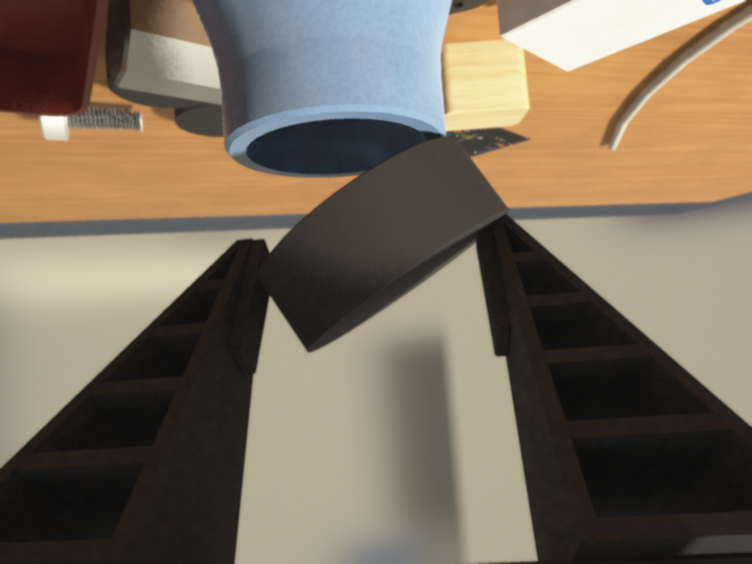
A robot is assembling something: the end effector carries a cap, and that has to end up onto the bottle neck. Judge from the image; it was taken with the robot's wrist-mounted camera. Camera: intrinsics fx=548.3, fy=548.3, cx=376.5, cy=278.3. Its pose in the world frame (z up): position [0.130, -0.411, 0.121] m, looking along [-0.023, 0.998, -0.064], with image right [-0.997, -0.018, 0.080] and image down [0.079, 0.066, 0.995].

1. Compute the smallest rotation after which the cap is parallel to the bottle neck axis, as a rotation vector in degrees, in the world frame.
[-4, 30, 0]

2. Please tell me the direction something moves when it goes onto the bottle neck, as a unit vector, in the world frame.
[0.00, 0.00, -1.00]

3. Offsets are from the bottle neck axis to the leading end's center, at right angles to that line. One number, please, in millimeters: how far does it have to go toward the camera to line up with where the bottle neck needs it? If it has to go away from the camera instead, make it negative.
+4.4 mm

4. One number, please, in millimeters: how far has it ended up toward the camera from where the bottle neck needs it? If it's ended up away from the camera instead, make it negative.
-4.4 mm

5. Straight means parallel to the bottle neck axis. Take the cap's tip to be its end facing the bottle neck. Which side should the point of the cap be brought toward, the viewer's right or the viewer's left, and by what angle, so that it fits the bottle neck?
The viewer's right, 30°

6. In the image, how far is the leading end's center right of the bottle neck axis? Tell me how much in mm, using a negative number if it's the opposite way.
3.3

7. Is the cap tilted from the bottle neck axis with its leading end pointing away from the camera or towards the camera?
away

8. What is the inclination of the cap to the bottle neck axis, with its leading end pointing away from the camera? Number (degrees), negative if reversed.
5

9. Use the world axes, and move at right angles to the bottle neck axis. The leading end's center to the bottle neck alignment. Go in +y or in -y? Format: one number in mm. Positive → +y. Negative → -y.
-4.5

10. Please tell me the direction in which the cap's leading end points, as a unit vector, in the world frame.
[0.50, 0.07, -0.86]

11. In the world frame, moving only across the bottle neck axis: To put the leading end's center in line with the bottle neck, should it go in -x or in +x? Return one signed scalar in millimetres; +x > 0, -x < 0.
3.2
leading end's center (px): (360, 215)
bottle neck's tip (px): (337, 150)
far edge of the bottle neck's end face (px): (340, 177)
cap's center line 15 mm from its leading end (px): (406, 280)
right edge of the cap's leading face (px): (455, 152)
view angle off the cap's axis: 77°
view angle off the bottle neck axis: 73°
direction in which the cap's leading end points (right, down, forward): [-0.57, -0.81, 0.12]
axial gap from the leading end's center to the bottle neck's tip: 11.2 mm
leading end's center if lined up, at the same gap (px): (341, 212)
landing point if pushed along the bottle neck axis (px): (355, 156)
